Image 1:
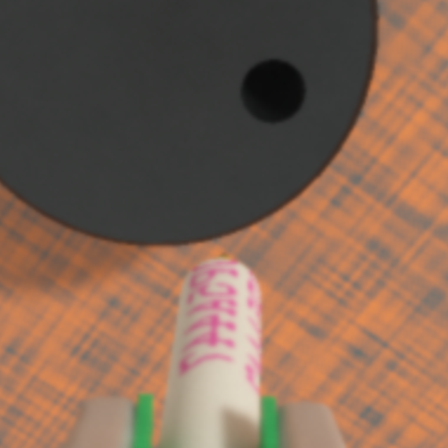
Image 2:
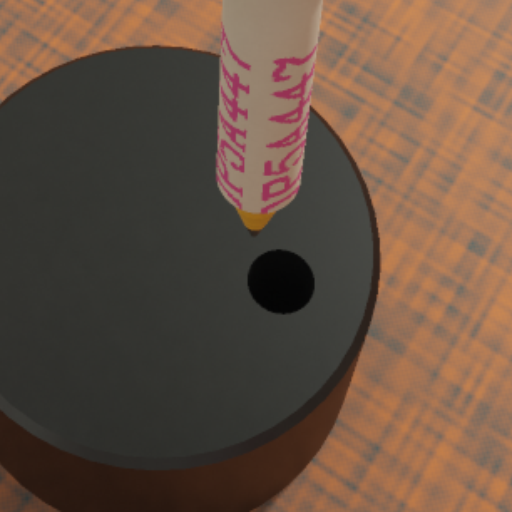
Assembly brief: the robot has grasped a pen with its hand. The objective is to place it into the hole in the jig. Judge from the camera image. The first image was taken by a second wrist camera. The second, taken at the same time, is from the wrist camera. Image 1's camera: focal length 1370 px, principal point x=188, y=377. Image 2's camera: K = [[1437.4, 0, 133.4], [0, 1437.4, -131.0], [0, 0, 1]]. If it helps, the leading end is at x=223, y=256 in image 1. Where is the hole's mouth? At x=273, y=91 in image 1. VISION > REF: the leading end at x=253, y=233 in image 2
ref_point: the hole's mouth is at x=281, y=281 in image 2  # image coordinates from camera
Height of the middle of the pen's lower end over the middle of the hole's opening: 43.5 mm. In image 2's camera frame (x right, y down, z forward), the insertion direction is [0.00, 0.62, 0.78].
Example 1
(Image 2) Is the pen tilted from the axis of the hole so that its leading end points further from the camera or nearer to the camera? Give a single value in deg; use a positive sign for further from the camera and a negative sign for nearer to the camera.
-2.1
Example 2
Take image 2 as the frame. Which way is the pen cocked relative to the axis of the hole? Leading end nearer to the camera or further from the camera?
nearer
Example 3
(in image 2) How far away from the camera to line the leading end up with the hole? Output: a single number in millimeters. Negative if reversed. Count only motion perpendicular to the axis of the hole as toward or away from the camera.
13.0
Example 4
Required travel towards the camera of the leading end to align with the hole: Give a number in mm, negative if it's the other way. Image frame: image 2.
-13.0
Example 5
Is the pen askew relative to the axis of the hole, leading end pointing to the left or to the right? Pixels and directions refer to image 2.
right
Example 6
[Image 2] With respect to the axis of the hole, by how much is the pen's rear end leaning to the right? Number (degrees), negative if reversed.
-2.0
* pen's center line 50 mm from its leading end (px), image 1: x=211, y=414
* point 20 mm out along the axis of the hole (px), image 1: x=277, y=127
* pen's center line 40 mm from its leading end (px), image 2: x=267, y=62
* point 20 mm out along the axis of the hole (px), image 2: x=291, y=227
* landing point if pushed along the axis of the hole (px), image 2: x=235, y=353
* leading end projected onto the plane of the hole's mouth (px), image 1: x=224, y=158
